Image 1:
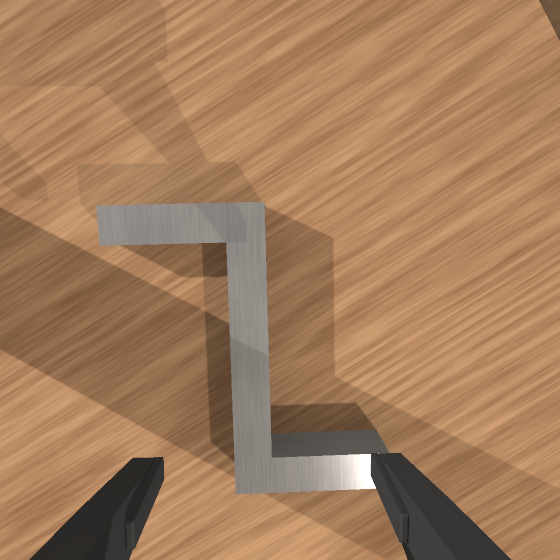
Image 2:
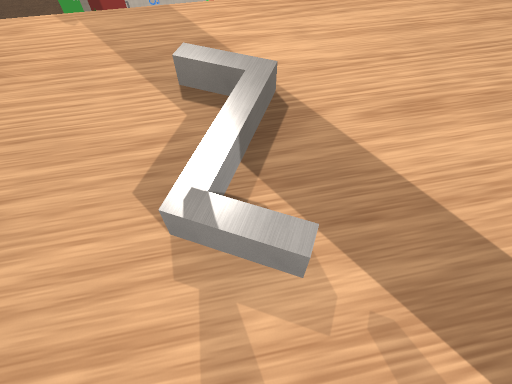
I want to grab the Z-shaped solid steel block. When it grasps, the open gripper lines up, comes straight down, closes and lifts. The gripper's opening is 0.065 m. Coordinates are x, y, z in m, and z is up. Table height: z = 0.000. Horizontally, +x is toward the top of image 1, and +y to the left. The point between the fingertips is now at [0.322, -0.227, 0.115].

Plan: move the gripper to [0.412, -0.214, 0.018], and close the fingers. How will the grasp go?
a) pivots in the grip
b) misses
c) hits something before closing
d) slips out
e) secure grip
c
